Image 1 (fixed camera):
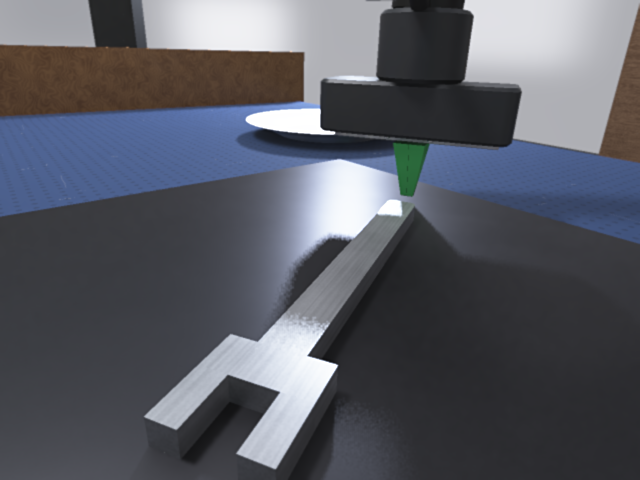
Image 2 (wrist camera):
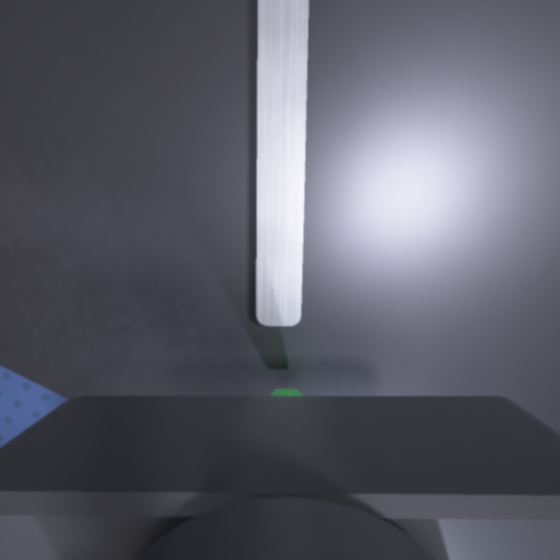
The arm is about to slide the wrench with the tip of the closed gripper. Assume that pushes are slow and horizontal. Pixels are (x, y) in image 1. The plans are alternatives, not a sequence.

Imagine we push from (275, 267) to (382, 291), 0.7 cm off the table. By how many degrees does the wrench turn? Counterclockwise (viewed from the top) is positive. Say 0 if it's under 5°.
-8

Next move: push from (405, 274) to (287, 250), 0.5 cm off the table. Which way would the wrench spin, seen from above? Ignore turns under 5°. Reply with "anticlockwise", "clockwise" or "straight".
anticlockwise

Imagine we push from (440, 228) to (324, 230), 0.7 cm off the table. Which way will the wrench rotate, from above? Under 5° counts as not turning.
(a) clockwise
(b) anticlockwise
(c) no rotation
b

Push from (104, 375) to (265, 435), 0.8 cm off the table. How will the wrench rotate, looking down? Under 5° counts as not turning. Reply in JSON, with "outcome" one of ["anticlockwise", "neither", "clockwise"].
{"outcome": "anticlockwise"}

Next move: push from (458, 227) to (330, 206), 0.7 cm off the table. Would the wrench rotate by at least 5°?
Yes
